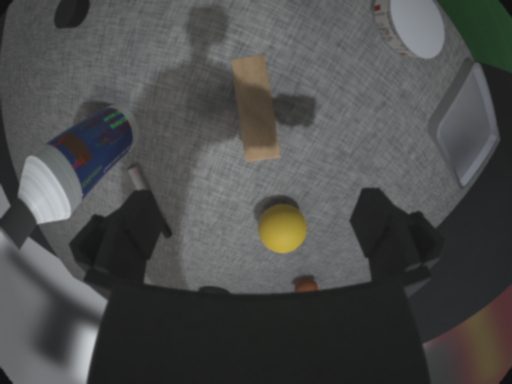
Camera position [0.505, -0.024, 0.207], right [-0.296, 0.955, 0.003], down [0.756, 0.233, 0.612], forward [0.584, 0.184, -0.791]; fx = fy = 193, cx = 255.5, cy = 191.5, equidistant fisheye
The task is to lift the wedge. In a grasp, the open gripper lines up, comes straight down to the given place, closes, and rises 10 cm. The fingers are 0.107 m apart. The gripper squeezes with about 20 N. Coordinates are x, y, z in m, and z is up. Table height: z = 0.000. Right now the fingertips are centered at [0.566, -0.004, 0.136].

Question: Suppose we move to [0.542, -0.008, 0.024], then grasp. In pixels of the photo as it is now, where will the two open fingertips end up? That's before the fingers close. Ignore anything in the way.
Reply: [204, 109] and [314, 109]

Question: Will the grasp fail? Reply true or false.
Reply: false

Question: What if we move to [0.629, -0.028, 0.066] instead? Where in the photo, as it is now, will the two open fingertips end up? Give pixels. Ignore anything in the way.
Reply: [163, 198] and [268, 198]

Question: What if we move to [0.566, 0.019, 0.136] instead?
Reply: [198, 217] and [380, 212]

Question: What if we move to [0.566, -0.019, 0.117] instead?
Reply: [148, 180] and [324, 178]

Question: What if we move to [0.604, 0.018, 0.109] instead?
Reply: [200, 224] and [336, 222]
